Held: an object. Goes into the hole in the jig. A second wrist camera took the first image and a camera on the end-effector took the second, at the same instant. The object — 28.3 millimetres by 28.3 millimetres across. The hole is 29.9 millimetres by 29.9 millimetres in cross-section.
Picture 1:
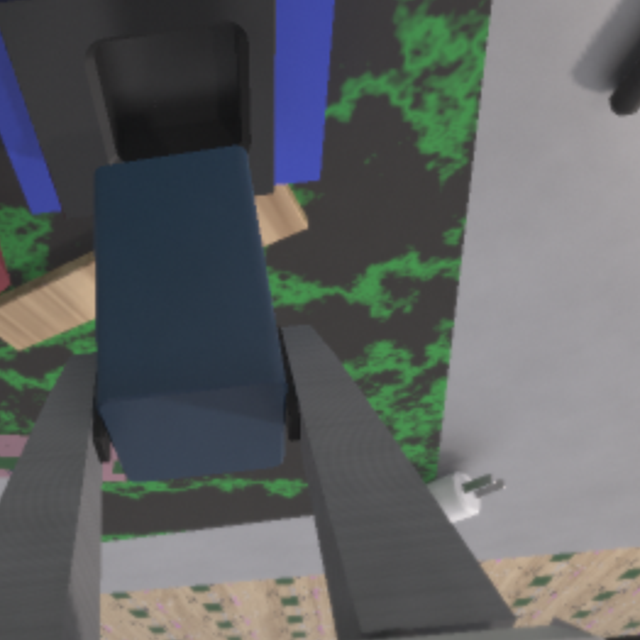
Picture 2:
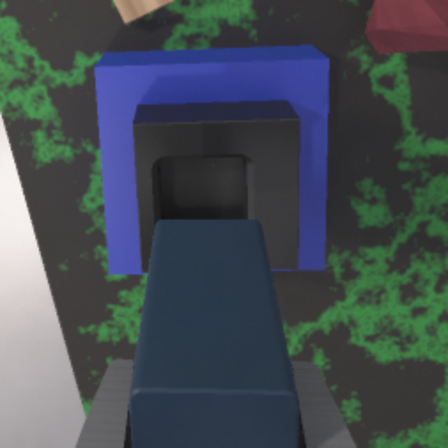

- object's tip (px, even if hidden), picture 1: [177, 214]
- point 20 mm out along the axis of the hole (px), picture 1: [175, 170]
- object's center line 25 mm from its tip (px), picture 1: [186, 313]
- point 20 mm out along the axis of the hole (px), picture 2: [206, 237]
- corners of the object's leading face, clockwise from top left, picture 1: [93, 167], [244, 144], [248, 254], [122, 272]
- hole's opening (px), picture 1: [172, 106]
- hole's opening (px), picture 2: [203, 202]
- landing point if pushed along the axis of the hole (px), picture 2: [203, 203]
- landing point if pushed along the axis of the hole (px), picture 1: [172, 105]
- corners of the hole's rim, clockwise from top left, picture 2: [157, 162], [247, 159], [248, 241], [161, 243]
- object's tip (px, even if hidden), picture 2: [209, 265]
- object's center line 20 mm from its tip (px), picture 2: [210, 322]
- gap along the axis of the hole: 33 mm
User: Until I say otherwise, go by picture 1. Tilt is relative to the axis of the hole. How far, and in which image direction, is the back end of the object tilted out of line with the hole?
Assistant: 2° to the right
